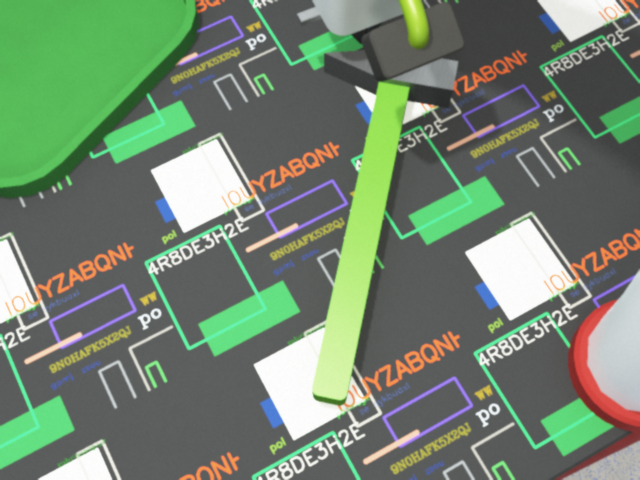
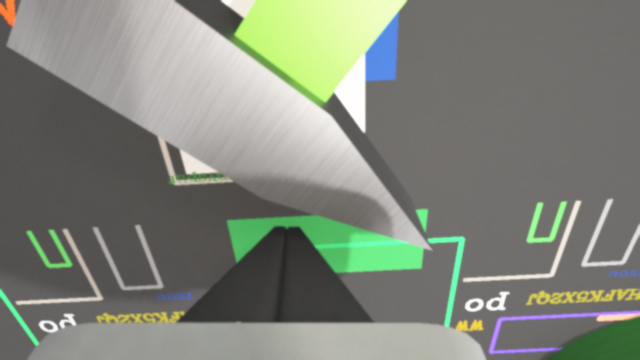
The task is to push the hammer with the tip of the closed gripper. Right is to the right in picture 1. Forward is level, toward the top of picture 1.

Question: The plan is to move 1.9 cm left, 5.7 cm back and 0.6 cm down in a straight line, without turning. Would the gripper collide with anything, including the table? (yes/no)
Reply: yes
